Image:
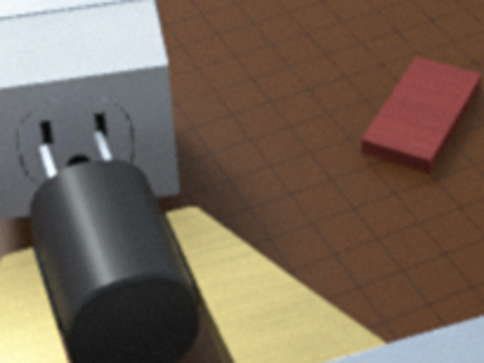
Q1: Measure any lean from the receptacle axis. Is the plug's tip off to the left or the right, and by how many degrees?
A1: The left, 8.9°

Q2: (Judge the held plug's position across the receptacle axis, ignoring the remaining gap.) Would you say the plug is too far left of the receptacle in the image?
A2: Yes

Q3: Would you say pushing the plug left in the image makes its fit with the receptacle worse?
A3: Yes
